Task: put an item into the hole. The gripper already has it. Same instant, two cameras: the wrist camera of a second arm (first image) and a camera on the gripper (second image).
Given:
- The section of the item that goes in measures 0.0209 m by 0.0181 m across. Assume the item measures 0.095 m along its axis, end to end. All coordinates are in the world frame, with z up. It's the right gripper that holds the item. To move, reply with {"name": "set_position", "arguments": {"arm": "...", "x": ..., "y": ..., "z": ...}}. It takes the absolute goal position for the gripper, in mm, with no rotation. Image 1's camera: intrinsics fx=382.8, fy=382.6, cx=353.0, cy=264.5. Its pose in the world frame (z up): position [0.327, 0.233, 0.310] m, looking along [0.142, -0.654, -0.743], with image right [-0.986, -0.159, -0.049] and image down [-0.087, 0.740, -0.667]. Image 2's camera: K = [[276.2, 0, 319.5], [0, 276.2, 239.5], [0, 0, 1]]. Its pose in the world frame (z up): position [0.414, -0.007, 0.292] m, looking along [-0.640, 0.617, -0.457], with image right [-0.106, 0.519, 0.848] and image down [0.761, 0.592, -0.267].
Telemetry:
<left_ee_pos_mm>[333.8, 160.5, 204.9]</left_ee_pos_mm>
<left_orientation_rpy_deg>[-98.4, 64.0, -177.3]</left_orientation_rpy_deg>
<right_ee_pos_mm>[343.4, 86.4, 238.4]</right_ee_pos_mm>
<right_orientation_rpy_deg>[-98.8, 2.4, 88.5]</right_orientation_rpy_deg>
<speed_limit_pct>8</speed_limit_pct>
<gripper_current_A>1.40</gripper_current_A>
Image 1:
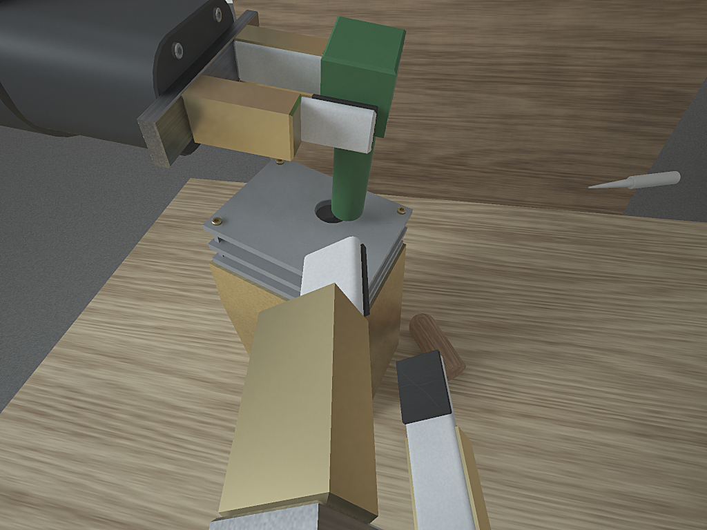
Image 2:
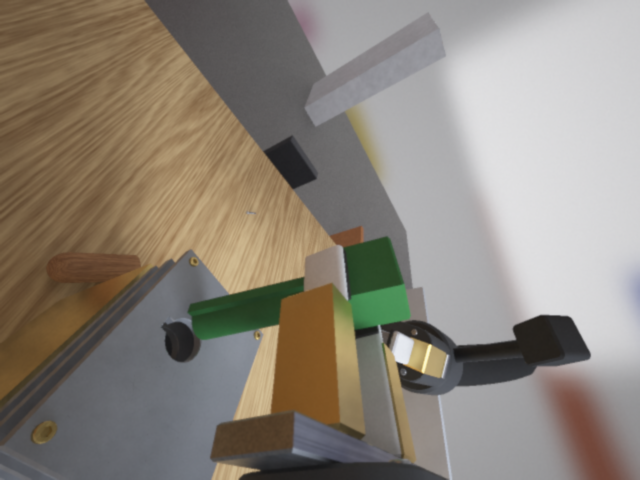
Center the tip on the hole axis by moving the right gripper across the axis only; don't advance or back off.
{"name": "set_position", "arguments": {"arm": "right", "x": 352.1, "y": 83.9, "z": 239.9}}

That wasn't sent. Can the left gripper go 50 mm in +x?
{"name": "set_position", "arguments": {"arm": "left", "x": 383.8, "y": 160.5, "z": 204.9}}
